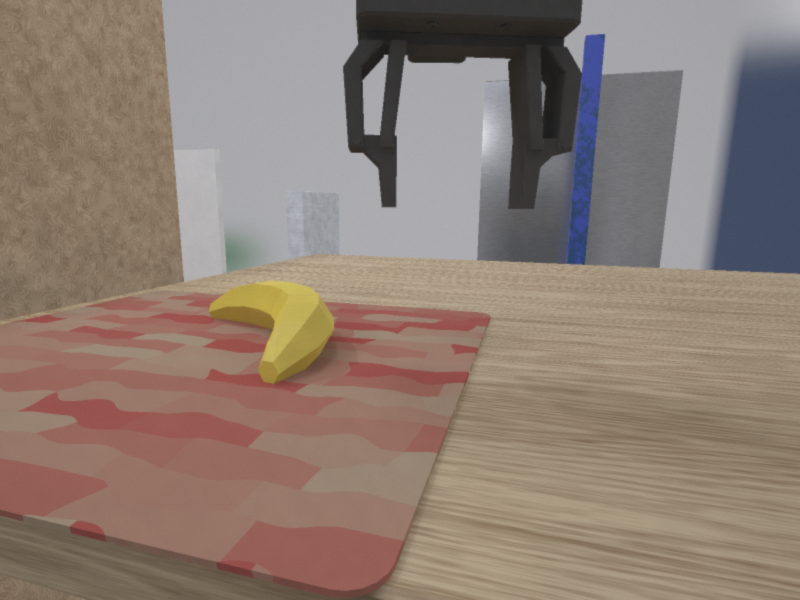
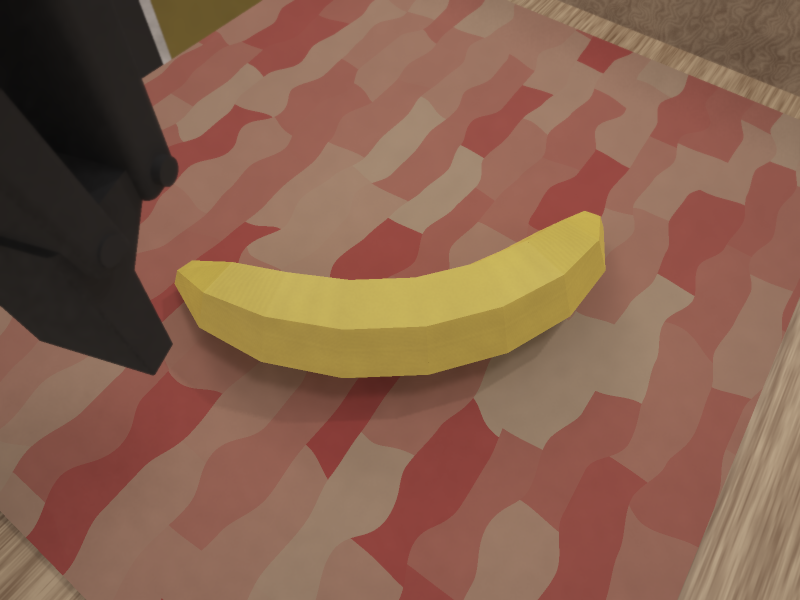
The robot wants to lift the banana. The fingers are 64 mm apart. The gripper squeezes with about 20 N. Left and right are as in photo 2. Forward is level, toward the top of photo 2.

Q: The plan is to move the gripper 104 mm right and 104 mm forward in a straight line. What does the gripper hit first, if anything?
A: Nothing
